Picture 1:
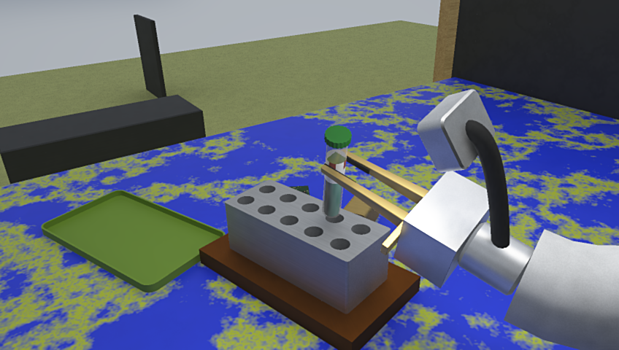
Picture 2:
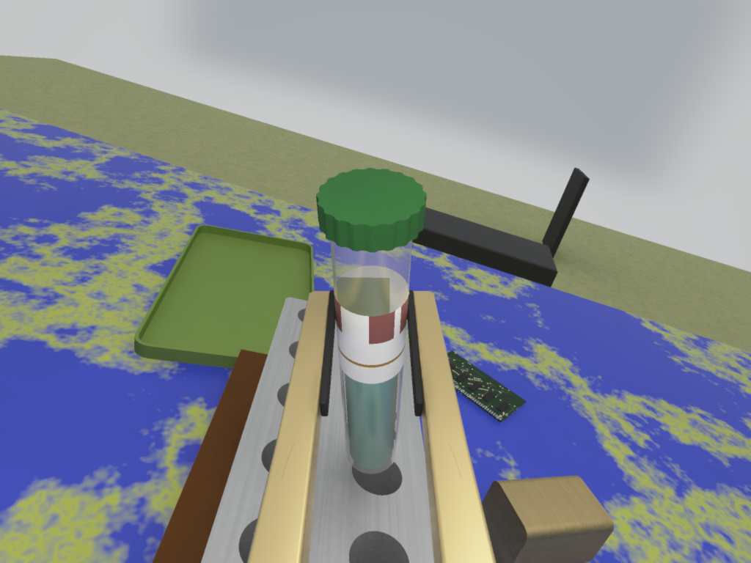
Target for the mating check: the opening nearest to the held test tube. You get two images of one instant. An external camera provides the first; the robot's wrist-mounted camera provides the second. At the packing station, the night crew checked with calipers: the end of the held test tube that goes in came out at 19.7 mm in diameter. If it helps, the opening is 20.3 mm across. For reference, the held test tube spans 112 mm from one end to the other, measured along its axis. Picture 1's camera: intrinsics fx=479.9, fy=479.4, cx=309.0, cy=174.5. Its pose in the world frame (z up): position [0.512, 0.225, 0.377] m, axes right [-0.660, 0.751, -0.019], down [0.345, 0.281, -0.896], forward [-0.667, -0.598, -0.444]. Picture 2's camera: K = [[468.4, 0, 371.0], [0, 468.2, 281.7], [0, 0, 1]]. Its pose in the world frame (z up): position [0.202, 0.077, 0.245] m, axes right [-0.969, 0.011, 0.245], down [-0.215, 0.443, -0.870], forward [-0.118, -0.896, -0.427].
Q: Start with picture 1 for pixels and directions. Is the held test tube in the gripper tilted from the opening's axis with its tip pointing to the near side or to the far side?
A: far side

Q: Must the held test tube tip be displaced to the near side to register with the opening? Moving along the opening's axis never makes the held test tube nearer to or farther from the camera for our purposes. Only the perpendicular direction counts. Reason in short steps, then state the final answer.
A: Picture 1: tip at [331, 211], opening at [334, 218]
Picture 2: tip at [371, 450], opening at [377, 472]
Let g be the gap along the axis, d the offset away from picture 1's camera, and s the offset to the right in picture 1
s ≈ -3.6 mm
In picture 1 it looks 7.1 mm out along the axis: 0.85 g + 0.52 d = 7.1
In picture 2 it looks -4.9 mm across the axis (right is positive): 0.56 d + 0.83 s = -4.9
Solving: g = 10.4 mm, d = -3.4 mm
Final answer: no

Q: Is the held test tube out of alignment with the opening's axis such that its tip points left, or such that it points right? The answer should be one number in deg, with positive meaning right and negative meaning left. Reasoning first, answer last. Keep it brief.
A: Tip at [331, 211]
50 mm back along its center line: [334, 180]
If it were straight, that would be at [331, 169]
The difference has a component of 2.7 px right
At about 0.99 px/mm, that's 2.7 / 0.99 = 2.7 mm
Its tail end leans asin(2.7 / 50) = 3° that way, so its tip points left
Final answer: -3

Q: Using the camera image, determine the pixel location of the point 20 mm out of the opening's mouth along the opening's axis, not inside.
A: [334, 202]

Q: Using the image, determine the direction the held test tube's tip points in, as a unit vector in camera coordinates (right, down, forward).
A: [-0.02, 0.68, 0.73]

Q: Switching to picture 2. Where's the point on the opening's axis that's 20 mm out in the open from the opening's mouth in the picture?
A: [390, 435]

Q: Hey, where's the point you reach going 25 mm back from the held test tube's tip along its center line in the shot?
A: [371, 413]

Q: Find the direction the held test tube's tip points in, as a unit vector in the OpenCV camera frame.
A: [0.00, 0.75, 0.66]

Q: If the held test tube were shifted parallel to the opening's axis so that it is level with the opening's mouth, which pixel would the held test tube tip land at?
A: [364, 469]

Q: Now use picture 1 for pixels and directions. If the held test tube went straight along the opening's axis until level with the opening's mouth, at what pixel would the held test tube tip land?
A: [331, 219]
